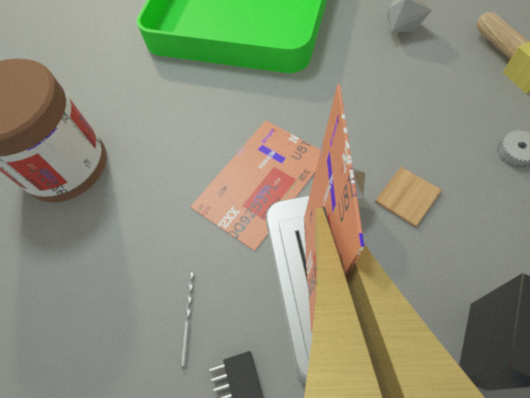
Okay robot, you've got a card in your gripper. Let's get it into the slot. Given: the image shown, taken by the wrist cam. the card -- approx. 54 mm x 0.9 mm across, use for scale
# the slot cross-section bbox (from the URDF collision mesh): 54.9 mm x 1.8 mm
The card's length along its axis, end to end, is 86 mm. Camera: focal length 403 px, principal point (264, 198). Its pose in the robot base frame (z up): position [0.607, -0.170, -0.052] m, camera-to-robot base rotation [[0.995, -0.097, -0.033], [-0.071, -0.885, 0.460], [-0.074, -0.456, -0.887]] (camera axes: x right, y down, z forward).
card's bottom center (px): (307, 271)
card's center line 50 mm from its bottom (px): (326, 218)
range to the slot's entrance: 19.2 cm
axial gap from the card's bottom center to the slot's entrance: 7.2 mm
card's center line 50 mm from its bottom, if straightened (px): (310, 228)
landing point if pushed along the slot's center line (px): (307, 276)

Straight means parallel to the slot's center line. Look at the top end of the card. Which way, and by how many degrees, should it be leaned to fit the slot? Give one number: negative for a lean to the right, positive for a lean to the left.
+6°

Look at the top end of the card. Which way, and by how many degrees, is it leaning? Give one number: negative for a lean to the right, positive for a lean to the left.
-6°

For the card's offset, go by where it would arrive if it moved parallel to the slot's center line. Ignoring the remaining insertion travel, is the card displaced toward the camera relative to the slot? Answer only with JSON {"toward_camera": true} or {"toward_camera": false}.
{"toward_camera": false}

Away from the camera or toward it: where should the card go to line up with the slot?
Toward it

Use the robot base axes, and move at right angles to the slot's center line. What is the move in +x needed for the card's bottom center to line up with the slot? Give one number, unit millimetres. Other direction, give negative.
0.6

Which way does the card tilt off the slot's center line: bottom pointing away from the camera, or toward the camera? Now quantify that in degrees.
toward, 5 degrees

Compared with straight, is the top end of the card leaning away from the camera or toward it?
Away

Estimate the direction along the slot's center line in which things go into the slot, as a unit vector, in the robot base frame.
[0.00, 0.00, -1.00]

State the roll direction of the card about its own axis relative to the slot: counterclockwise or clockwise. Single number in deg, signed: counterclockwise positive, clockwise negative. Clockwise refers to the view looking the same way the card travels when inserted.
-10

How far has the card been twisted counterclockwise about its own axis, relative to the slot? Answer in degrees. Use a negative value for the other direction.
-10

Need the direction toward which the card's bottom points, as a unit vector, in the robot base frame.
[-0.12, -0.06, -0.99]
